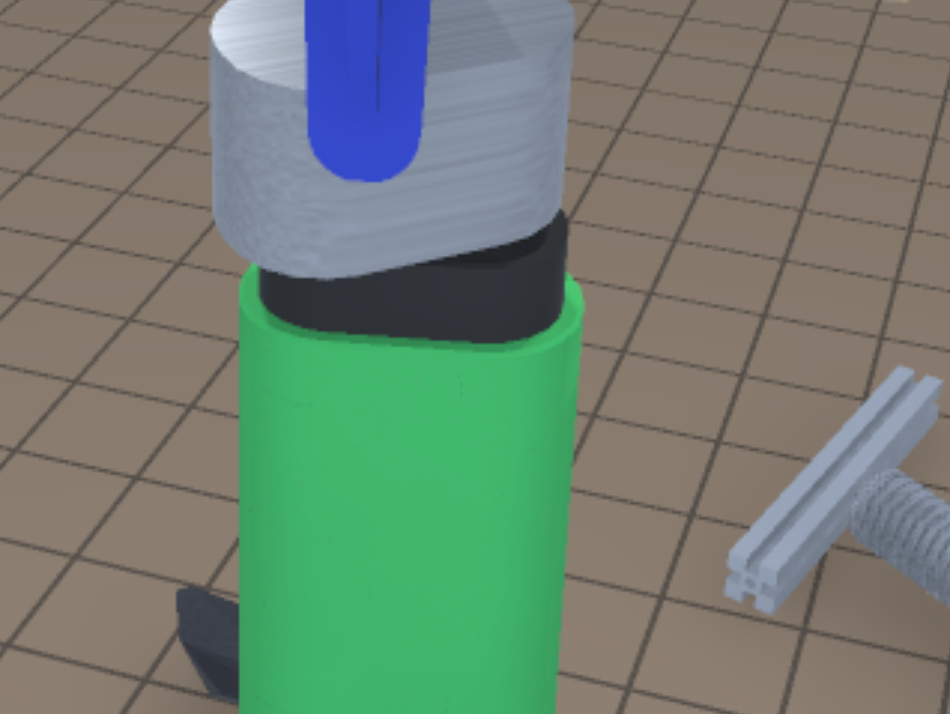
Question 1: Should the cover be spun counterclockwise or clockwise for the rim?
Clockwise
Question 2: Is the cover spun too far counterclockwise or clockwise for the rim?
Counterclockwise
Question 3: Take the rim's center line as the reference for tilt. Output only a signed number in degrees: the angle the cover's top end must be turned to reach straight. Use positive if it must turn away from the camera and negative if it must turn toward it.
4
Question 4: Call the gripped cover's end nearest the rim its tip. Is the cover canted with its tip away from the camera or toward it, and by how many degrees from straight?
Tip away from the camera, 4°
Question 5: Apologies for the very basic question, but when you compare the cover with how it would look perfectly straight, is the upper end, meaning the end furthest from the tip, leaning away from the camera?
No
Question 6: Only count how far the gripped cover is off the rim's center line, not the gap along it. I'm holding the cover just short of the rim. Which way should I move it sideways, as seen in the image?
Right.
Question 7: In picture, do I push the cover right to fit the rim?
Yes
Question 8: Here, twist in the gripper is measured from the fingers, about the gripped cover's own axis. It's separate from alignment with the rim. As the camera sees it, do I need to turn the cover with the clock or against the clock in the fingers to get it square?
with
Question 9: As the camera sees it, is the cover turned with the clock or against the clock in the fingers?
against
